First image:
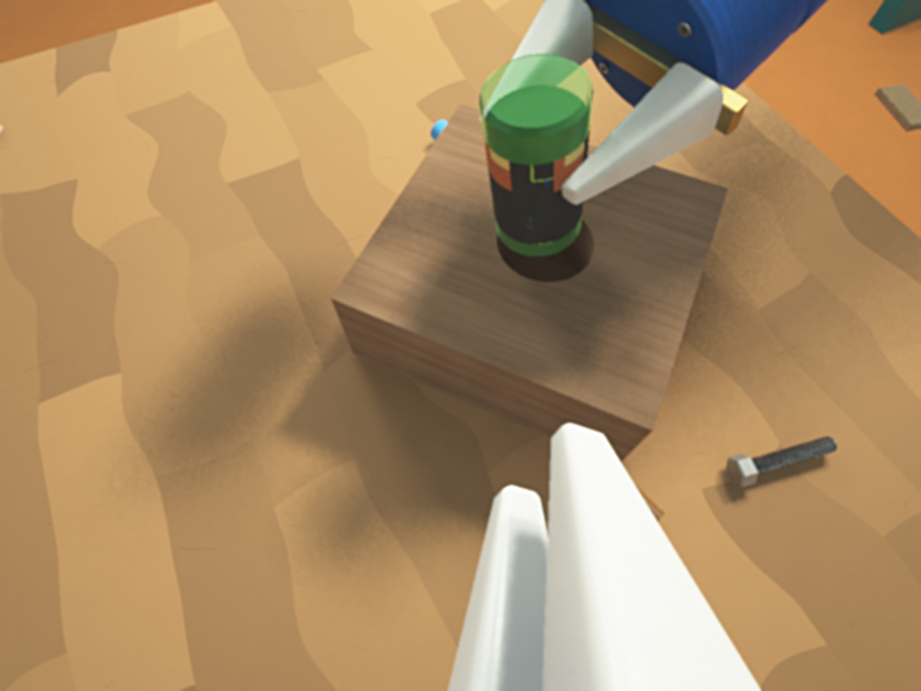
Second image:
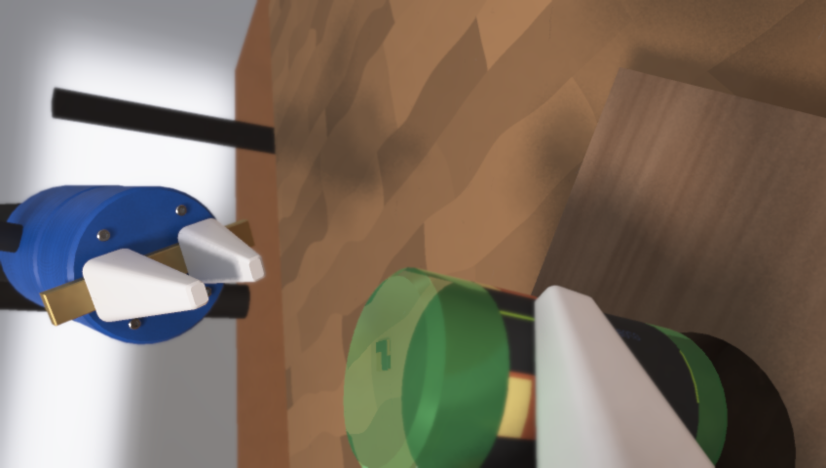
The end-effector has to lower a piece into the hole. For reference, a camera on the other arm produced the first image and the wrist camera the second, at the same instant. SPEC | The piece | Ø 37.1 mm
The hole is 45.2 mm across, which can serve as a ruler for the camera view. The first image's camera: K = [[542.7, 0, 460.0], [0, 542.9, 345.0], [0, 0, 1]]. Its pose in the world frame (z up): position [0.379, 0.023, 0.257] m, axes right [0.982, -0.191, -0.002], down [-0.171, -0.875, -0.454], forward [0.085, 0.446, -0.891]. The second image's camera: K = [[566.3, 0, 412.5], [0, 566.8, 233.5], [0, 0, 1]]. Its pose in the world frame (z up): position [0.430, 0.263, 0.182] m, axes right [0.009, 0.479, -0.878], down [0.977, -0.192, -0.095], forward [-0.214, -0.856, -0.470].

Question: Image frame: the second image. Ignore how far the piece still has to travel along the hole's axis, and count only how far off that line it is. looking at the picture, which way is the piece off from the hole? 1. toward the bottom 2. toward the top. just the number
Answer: 2
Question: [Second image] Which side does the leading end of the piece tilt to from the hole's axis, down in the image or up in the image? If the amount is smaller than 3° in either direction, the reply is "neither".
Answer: down
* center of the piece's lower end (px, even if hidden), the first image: [538, 223]
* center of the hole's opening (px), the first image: [545, 241]
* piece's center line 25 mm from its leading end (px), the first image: [537, 185]
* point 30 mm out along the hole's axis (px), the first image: [555, 196]
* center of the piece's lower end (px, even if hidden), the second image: [656, 408]
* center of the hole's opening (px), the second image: [695, 427]
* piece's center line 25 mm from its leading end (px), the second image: [574, 396]
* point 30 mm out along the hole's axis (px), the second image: [605, 436]
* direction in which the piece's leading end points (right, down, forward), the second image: [0.87, 0.23, 0.42]
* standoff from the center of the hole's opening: 13.4 mm
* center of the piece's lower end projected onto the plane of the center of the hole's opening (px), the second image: [694, 406]
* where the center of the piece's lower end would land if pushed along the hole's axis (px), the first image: [534, 242]
